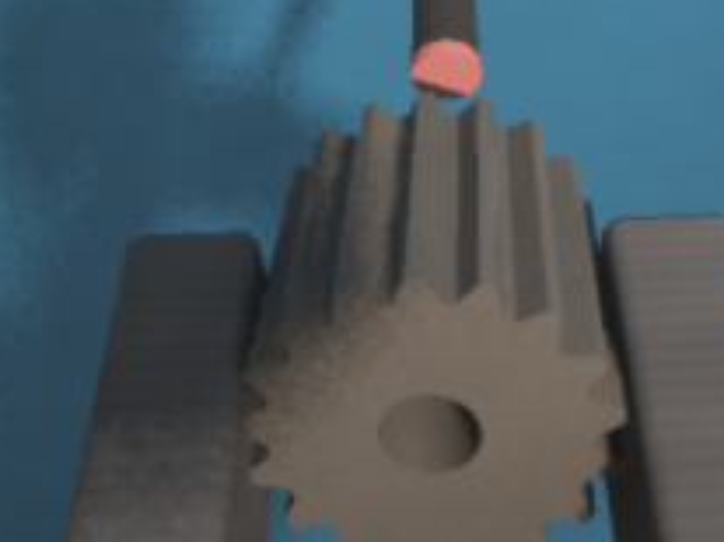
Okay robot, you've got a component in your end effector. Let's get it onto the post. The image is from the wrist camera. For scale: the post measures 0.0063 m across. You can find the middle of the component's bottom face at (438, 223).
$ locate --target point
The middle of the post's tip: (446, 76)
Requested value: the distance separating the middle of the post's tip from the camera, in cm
9.4 cm
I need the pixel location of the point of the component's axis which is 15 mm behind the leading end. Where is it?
(431, 390)
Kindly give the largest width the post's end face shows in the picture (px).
69 px
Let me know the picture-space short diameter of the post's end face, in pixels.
48 px
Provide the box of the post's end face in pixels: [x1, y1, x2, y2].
[411, 51, 480, 100]
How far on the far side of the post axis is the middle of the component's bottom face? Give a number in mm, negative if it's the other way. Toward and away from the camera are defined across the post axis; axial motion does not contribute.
2.7
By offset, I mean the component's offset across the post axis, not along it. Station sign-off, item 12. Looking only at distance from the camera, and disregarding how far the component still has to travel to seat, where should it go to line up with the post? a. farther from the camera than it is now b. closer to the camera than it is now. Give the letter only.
b
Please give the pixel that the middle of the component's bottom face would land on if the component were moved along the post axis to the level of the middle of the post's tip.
(436, 97)
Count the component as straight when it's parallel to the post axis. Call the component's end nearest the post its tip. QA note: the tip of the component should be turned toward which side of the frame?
Left
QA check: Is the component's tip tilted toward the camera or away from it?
The tip is tilted 14° away from the camera.
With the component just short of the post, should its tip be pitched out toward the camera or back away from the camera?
Out toward the camera
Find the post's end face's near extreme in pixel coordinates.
(445, 51)
